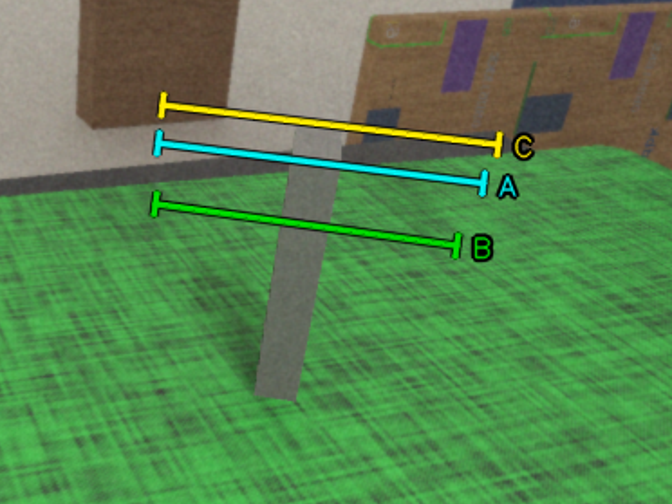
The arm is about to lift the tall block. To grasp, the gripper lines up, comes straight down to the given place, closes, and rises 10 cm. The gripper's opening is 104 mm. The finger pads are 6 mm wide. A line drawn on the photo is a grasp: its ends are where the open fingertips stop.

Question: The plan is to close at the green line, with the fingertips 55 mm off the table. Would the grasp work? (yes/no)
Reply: yes
